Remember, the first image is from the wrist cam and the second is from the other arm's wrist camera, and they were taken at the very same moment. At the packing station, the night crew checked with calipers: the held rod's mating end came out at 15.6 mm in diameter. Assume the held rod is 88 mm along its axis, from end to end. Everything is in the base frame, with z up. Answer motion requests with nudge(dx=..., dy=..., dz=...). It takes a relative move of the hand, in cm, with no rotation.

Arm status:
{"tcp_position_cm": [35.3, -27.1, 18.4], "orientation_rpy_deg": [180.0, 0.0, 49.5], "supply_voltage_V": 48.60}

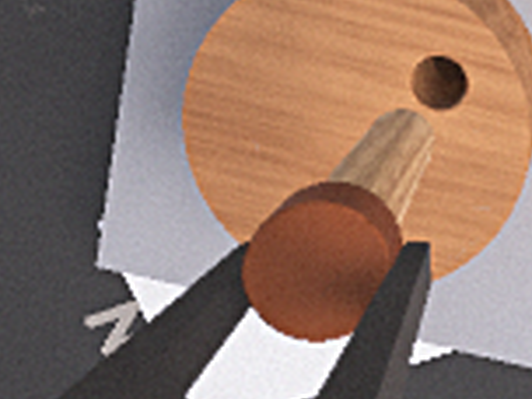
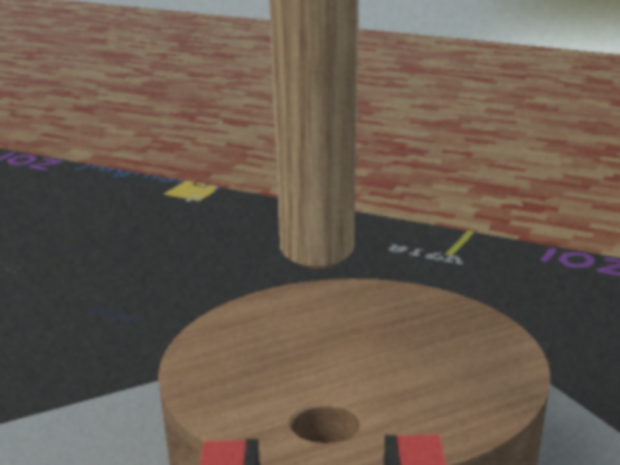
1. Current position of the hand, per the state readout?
[35.3, -27.1, 18.4]

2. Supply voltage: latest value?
48.60 V
